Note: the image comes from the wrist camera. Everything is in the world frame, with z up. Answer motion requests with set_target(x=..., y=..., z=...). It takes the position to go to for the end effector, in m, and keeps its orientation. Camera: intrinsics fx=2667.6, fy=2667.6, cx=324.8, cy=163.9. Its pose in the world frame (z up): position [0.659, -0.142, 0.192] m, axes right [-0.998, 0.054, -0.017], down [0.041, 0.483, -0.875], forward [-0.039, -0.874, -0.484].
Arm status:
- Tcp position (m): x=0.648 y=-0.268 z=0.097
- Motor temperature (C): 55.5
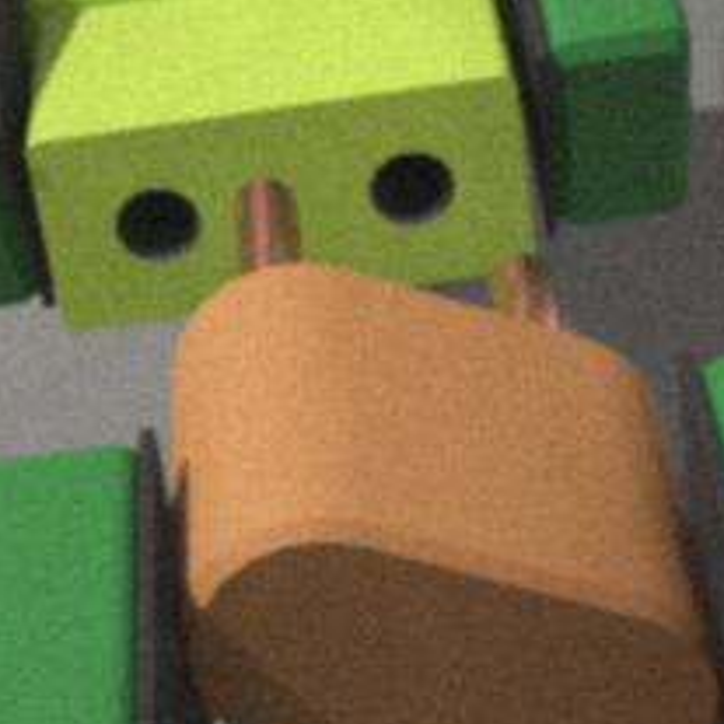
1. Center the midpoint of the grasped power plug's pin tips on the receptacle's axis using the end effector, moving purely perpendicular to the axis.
set_target(x=0.655, y=-0.268, z=0.093)
